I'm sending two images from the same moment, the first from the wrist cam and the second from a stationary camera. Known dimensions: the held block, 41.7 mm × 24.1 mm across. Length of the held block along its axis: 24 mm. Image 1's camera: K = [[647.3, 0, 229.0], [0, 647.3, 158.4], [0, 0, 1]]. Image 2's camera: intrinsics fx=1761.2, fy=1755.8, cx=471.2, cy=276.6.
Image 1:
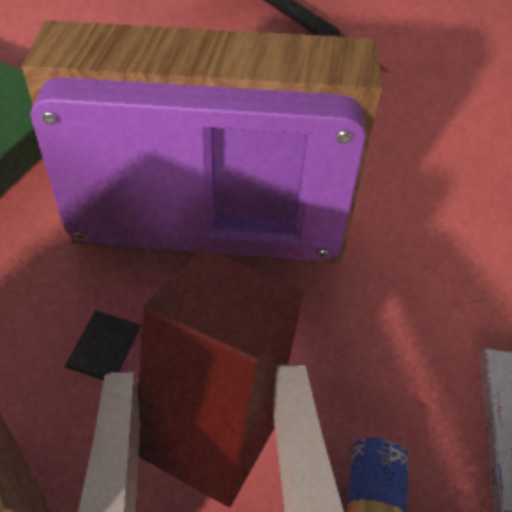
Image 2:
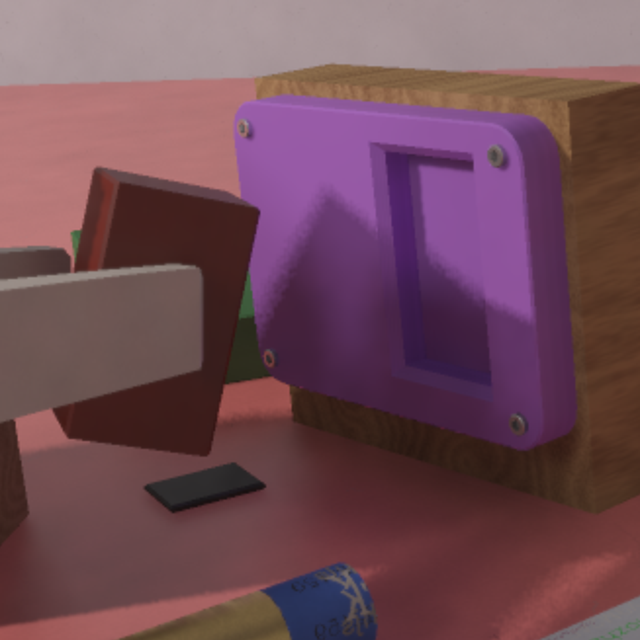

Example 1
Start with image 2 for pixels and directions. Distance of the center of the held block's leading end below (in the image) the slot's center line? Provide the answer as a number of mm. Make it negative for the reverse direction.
-2

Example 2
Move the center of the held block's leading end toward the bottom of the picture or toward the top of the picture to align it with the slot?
down

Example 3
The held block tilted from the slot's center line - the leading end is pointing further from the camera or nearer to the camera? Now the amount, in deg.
17° nearer

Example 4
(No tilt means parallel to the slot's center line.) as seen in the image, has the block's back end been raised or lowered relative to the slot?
it's been raised.

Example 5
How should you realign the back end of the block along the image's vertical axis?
Tilt it down
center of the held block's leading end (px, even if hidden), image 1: (240, 340)
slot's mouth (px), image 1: (255, 190)
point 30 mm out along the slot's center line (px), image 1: (248, 282)
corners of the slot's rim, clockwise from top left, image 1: (210, 132), (307, 139), (294, 240), (212, 233)
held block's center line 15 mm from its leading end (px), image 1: (209, 383)
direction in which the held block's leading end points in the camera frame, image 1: [0.45, -0.37, 0.81]
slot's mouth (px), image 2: (430, 270)
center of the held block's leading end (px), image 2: (220, 320)
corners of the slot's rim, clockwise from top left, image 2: (376, 152), (465, 163), (485, 390), (397, 368)
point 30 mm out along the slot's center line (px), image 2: (302, 308)
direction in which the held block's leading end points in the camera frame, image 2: [0.92, 0.17, 0.37]
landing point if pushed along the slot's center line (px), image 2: (426, 260)
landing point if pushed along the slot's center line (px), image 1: (253, 186)

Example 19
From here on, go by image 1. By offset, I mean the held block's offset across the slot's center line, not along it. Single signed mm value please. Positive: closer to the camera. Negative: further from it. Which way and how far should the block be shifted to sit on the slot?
-2
